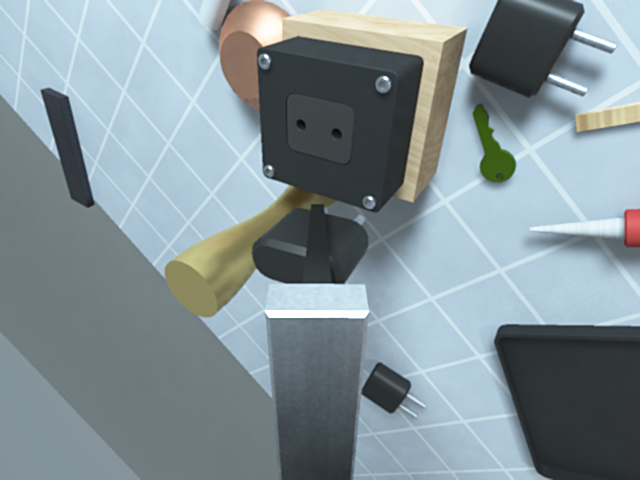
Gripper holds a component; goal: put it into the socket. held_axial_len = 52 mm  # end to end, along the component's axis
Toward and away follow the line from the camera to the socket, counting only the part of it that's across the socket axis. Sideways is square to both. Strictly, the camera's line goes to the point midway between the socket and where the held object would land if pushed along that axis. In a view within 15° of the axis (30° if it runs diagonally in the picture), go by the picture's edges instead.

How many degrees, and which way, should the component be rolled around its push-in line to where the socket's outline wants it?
3° clockwise.
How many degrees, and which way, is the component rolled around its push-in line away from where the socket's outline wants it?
3° counterclockwise.
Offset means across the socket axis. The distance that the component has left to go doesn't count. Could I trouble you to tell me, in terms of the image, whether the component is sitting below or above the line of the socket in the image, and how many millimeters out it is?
Below, 38 mm
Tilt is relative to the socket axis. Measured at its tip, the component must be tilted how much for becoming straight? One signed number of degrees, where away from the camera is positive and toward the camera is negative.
-7°
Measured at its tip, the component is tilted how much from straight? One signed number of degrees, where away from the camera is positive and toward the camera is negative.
+7°
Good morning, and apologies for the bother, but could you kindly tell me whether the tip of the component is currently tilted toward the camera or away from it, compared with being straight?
Away
